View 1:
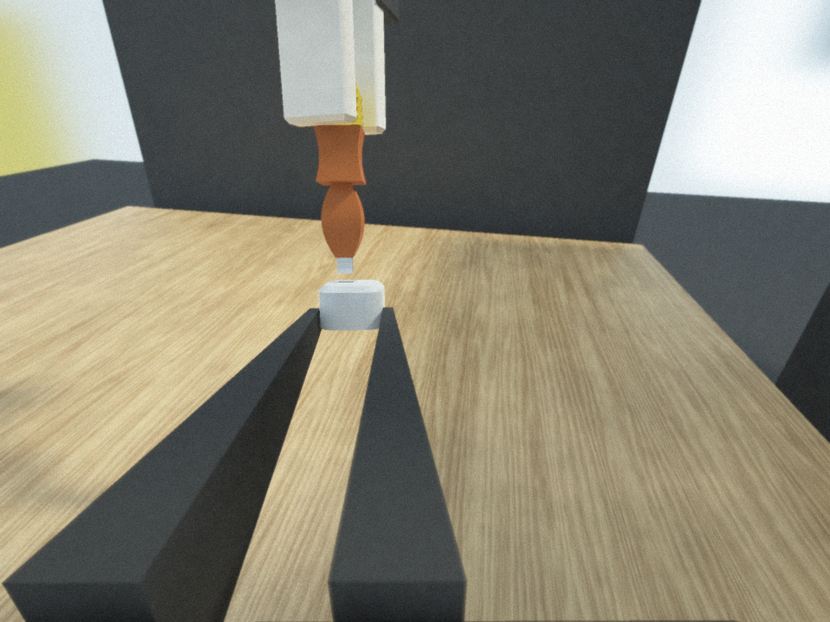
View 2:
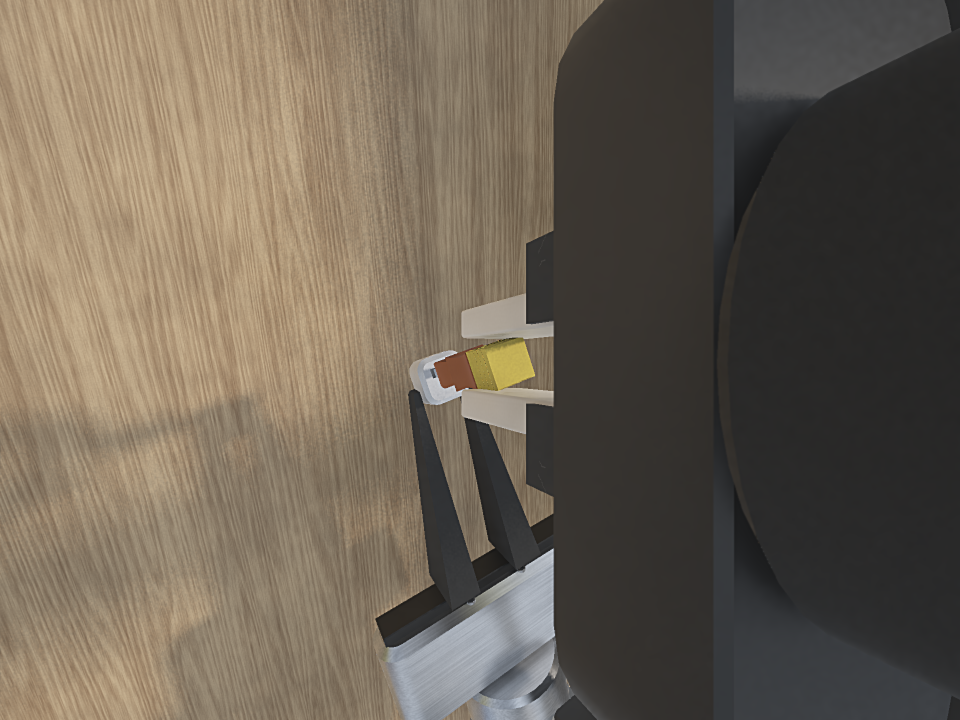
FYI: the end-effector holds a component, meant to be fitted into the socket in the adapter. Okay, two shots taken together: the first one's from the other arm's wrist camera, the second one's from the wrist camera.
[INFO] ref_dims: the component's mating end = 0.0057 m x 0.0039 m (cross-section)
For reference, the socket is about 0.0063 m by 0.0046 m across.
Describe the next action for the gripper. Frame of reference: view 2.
It's lined up and straight, so guide it straight in.
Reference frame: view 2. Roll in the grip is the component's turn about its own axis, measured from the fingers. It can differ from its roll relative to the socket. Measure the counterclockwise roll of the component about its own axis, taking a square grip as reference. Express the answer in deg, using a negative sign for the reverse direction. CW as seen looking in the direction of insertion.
19
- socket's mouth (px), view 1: x=345, y=281
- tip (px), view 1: x=345, y=272
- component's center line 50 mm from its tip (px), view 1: x=340, y=137
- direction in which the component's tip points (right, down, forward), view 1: [0.01, 0.98, 0.20]
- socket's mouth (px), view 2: x=437, y=371
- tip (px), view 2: x=439, y=371
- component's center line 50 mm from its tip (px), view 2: x=488, y=365
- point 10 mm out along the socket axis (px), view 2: x=444, y=370
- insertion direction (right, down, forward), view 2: [-0.40, 0.06, 0.92]
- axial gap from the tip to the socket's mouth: 3 mm
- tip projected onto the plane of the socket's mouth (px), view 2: x=437, y=371
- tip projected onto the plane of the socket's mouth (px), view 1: x=345, y=281
